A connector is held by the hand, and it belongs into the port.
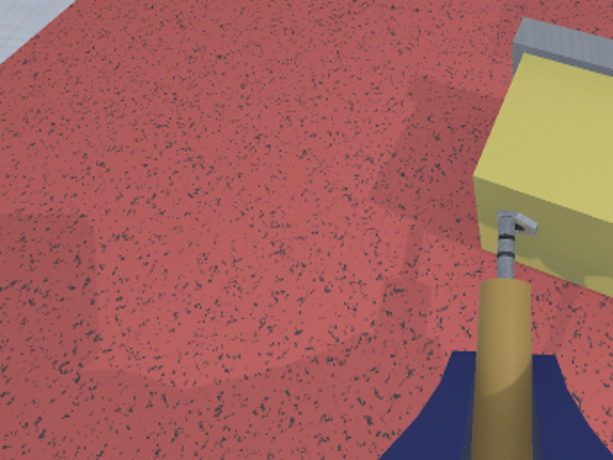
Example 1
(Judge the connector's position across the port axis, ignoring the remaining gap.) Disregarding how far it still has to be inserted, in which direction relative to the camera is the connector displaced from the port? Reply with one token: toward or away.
toward
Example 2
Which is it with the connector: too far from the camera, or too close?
Too close to the camera, 4.7 mm.
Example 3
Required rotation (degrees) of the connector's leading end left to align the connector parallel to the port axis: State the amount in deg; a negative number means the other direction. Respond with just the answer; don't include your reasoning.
-18
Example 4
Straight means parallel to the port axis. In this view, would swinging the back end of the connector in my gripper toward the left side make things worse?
No
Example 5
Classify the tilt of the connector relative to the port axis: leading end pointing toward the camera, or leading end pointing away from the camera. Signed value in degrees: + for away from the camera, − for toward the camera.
5
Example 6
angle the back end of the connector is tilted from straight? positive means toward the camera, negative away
+5°
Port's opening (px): (515, 226)
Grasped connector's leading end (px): (506, 217)
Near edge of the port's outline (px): (516, 223)
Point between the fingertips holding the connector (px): (503, 385)
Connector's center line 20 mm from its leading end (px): (504, 319)
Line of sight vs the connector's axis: 67°
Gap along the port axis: 0.5 mm
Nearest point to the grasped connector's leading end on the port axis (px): (514, 228)
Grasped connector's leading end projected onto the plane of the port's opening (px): (507, 215)
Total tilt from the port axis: 18°
